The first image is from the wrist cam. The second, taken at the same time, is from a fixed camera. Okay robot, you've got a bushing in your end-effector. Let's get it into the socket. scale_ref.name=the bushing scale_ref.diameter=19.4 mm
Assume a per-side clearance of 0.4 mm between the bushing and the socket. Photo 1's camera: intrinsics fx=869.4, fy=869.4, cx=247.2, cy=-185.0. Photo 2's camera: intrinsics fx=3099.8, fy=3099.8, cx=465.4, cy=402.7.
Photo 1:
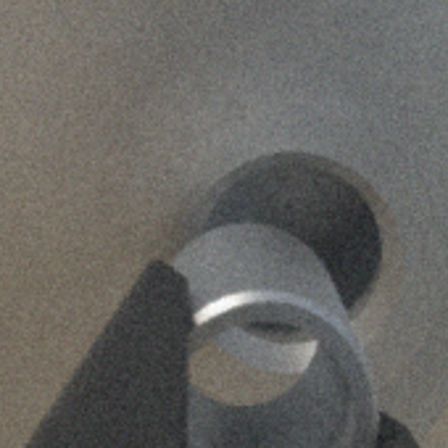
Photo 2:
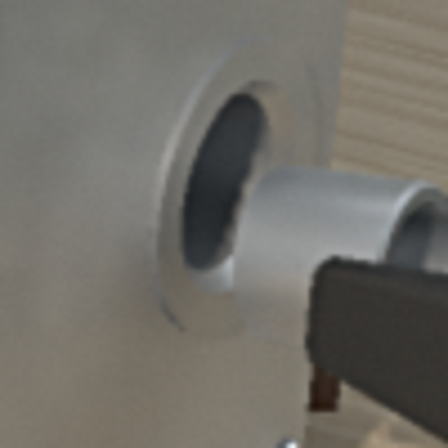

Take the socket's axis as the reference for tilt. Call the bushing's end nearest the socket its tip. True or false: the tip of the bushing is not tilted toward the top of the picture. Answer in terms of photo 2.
True
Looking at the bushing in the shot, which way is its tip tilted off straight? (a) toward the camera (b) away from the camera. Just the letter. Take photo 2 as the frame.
b
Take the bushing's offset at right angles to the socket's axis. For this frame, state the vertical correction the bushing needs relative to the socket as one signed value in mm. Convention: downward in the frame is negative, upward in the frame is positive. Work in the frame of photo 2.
+5.7 mm
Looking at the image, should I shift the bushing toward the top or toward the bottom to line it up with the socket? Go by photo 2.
Shift it toward the top of the image.
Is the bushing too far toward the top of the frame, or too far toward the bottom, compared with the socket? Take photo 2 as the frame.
Too far toward the bottom
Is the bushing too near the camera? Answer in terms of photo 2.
Yes
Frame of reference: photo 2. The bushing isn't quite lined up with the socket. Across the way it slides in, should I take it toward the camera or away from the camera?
away
